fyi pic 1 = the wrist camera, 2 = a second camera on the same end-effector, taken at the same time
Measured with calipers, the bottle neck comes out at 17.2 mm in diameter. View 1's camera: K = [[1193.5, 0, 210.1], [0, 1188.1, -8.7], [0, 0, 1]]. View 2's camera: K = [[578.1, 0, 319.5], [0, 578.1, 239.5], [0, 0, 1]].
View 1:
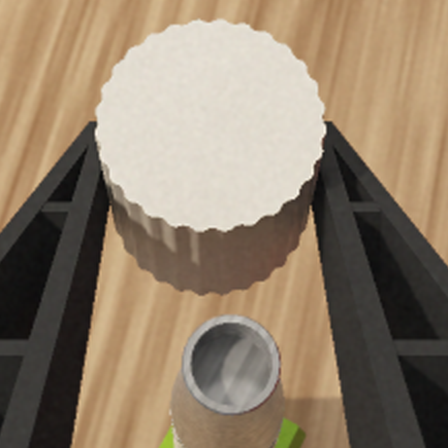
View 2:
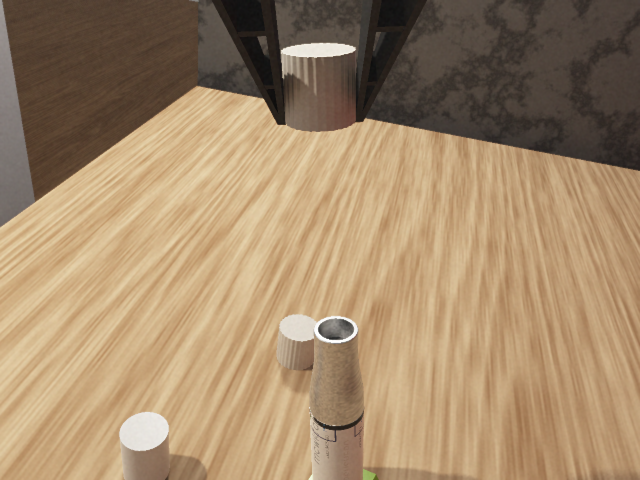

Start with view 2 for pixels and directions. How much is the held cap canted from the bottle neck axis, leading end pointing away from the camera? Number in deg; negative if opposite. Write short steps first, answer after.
If it were straight, the held cap would be seen about 73° from end-on
It's seen about 73° from end-on
Its tail end leans 73 - 73 = 0°
Final answer: 0

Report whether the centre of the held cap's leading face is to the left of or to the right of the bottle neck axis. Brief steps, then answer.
Leading end at [320, 120], bottle neck at [335, 329]
Gap along the axis ≈ 81.6 mm
Pushed straight on, it lands at [325, 329]
Its miss has a component of 10.7 px to the left
Scale that way ≈ 2.61 px/mm
Offset = 10.7 / 2.61 = 4.1 mm
Final answer: Left

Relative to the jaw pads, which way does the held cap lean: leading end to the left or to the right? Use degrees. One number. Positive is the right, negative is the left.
0

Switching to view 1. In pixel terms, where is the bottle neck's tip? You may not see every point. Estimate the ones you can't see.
[231, 363]

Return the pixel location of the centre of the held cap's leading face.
[210, 197]

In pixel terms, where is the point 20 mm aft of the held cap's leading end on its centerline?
[210, 127]

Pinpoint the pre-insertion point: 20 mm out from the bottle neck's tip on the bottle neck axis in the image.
[234, 334]

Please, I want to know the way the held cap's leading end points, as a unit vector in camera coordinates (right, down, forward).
[0.00, 0.50, 0.87]

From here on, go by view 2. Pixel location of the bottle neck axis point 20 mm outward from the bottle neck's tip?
[335, 284]

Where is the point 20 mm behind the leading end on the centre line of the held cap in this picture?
[318, 55]

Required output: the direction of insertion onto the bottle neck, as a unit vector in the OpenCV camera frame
[0.02, 0.88, 0.47]

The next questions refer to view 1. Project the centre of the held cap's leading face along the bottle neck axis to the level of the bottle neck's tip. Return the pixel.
[207, 363]
